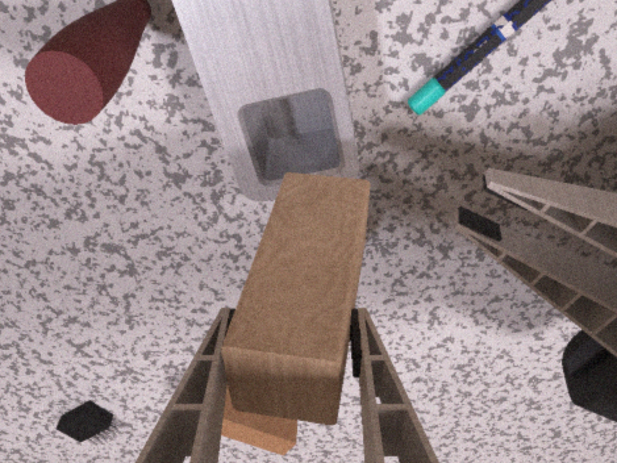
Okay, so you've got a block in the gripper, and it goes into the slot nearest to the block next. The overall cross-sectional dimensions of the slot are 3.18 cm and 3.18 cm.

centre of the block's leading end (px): [326, 210]
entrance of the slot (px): [292, 140]
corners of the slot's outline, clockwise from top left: [239, 110], [325, 91], [342, 169], [263, 184]
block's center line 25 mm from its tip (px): [314, 257]
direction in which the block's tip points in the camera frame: [0.17, -0.70, 0.70]
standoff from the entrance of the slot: 27.9 mm
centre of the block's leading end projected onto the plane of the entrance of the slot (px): [324, 170]
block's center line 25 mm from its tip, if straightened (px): [328, 254]
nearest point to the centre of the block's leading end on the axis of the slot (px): [290, 179]
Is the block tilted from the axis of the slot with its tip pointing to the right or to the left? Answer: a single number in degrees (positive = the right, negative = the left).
10
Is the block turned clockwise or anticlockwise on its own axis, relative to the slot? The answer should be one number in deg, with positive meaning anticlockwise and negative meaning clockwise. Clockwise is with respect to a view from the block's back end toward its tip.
-13
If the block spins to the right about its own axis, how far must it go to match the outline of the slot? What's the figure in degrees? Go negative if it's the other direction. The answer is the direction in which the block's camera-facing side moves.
-13
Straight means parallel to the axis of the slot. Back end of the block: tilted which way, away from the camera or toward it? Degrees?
Away from the camera, 4°
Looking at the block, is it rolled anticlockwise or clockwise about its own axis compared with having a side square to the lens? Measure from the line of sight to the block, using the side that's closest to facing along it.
anticlockwise
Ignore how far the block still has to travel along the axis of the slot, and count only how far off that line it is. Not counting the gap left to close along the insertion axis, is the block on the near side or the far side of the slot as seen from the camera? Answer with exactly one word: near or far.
far
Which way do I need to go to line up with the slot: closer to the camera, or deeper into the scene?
Closer to the camera.
